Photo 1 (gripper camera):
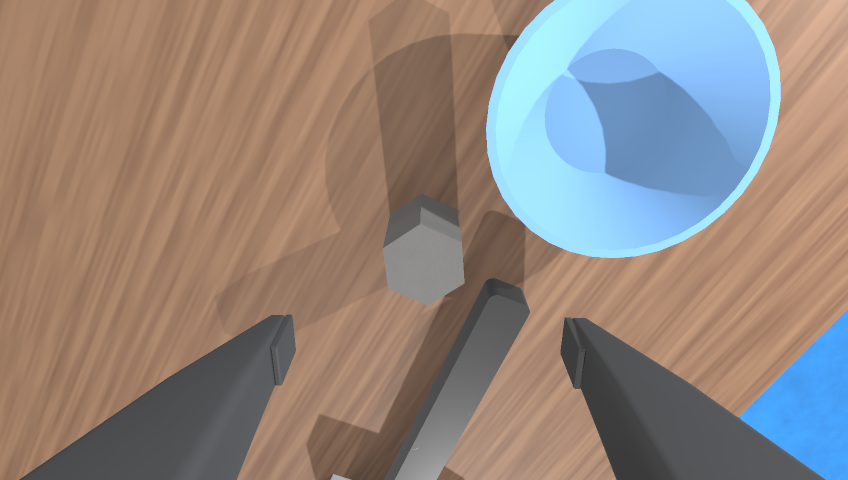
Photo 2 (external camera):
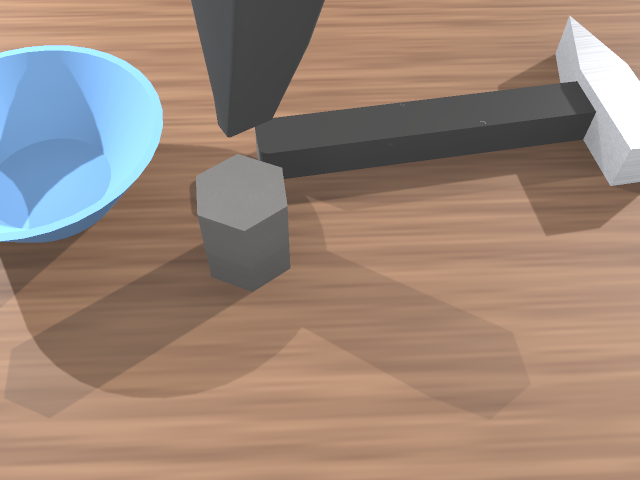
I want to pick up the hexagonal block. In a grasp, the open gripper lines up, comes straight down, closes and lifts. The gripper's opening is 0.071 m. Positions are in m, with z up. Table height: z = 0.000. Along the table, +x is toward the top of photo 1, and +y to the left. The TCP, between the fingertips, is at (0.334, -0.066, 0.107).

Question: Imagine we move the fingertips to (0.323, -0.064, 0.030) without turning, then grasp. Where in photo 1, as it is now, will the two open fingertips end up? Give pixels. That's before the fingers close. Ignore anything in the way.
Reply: (335, 254) and (509, 255)

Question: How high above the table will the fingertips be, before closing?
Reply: 0.030 m

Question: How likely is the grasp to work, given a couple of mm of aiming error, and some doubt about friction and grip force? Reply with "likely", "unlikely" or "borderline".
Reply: likely
